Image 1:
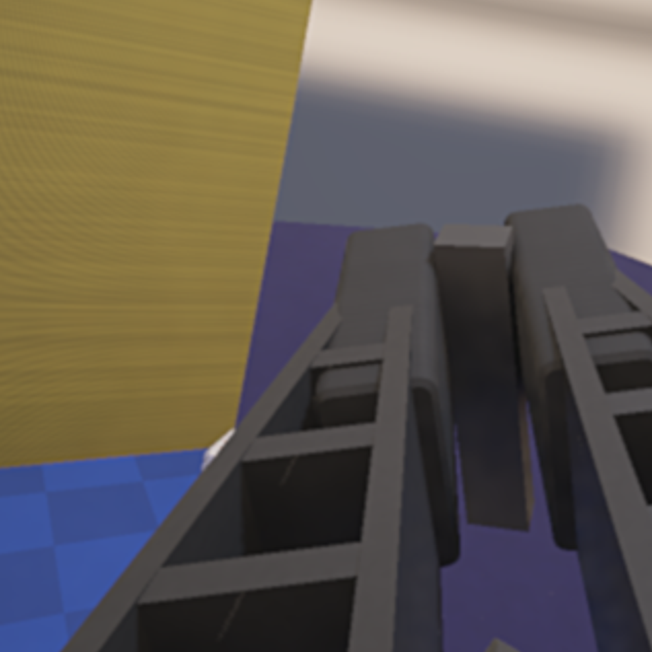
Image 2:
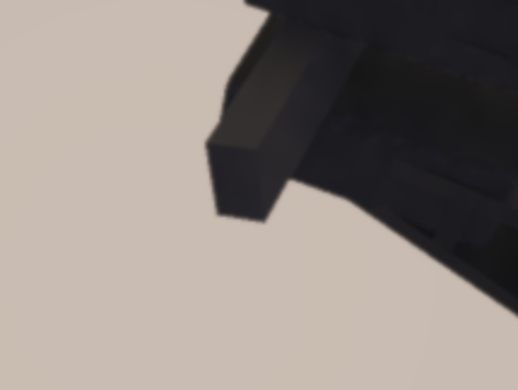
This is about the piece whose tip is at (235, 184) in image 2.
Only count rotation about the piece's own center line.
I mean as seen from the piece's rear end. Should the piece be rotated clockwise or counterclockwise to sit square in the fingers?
Counterclockwise
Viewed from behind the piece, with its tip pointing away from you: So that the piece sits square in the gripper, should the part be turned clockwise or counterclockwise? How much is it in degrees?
Counterclockwise, 16.5°
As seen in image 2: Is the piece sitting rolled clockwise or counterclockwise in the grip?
Counterclockwise
